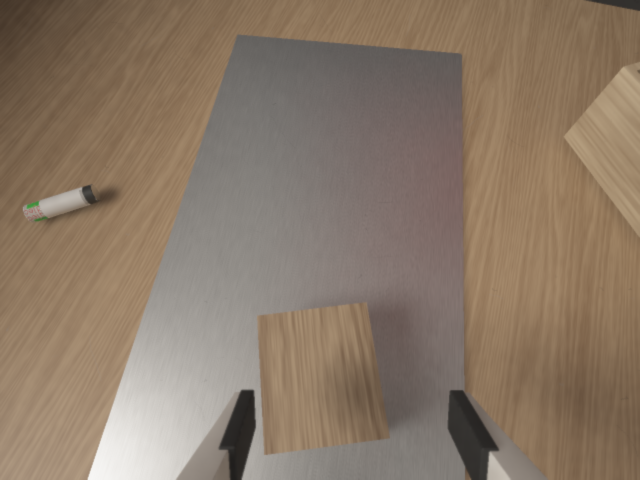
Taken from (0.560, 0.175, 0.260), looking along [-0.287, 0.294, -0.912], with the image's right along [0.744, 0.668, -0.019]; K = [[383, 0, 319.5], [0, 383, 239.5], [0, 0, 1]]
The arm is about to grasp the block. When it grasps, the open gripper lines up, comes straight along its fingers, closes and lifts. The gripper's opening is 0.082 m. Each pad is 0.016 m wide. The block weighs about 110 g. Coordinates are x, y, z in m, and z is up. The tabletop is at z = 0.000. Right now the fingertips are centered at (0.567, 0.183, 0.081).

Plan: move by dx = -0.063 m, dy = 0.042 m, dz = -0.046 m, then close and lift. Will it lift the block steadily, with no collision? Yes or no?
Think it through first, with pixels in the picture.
Open fingertips: (246, 280) and (379, 280)
Their height above the table: 0.035 m
Way in: clear.
Between the pads: nothing. They close 0.003 m to the side of it.
Answer: No
